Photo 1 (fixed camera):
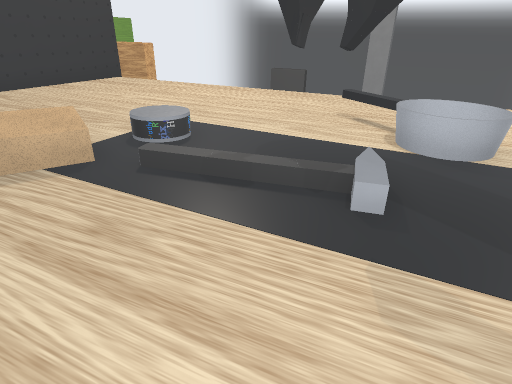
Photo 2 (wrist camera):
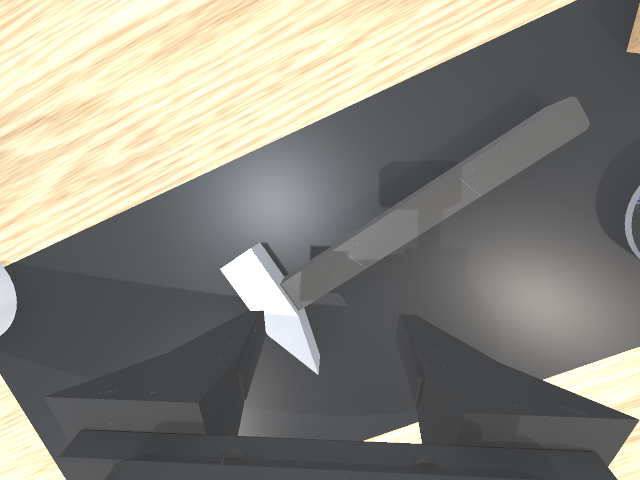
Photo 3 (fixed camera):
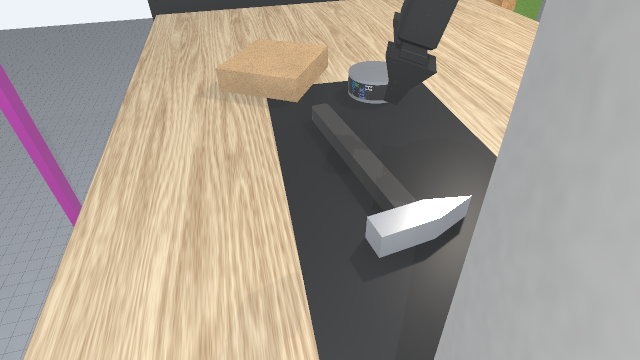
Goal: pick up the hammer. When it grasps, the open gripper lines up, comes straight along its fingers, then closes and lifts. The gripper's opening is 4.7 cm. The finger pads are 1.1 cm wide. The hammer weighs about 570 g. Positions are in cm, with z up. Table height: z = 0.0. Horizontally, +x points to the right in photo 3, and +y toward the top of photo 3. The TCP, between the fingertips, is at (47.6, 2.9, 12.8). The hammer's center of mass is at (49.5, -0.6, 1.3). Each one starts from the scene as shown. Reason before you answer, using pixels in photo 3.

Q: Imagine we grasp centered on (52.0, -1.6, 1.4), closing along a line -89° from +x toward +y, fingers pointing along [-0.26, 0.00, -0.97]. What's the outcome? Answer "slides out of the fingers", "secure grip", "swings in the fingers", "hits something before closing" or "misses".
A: Open fingertips: (426, 203) and (439, 238)
Their height above the table: 1.4 cm
Way in: clear.
The fingers overlap it by 1.6 cm from their tips.
Width at the pads: 2.9 cm
Once gripped, the pads press on it about 10° from head-on.
Weight: about 570 g
Center of mass: (404, 213)
The pads can hold that.
Answer: secure grip

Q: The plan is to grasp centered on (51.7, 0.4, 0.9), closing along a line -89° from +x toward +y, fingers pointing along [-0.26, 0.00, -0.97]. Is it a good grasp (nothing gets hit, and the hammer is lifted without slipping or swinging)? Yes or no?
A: Open fingertips: (419, 193) and (430, 225)
Their height above the table: 0.9 cm
Way in: a finger hits the hammer at (445, 213).
Answer: No

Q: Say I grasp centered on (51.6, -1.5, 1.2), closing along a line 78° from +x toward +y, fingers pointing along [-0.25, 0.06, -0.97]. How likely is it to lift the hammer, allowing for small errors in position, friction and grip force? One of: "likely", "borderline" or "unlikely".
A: Open fingertips: (428, 238) and (428, 203)
Their height above the table: 1.2 cm
Way in: clear.
The fingers overlap it by 1.7 cm from their tips.
Width at the pads: 3.7 cm
Once gripped, the pads press on it about 10° from head-on.
Weight: about 570 g
Center of mass: (404, 213)
The pads can hold that.
Answer: likely
